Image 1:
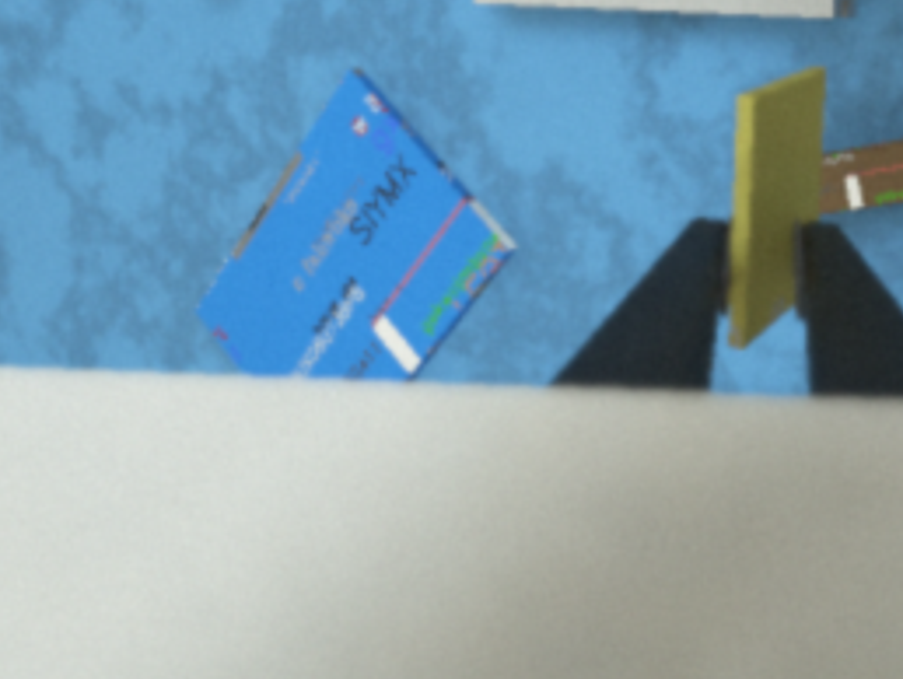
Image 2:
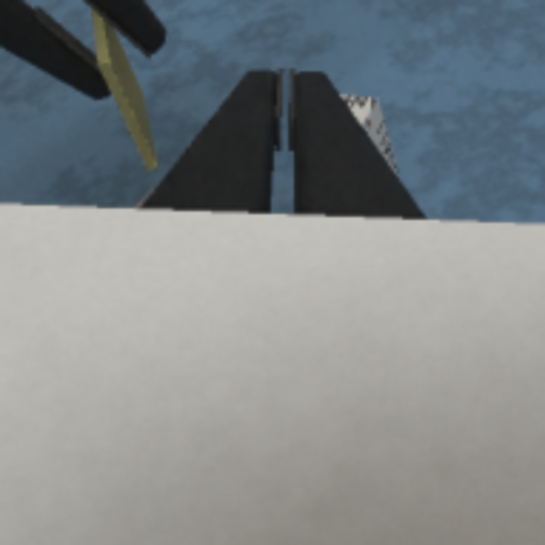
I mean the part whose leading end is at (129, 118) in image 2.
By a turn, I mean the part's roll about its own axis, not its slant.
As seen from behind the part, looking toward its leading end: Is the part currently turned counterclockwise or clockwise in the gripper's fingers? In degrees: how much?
Counterclockwise, 23 degrees

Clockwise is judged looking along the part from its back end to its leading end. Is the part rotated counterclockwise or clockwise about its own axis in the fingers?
Counterclockwise

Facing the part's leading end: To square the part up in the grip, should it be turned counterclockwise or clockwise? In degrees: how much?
Counterclockwise, 23 degrees
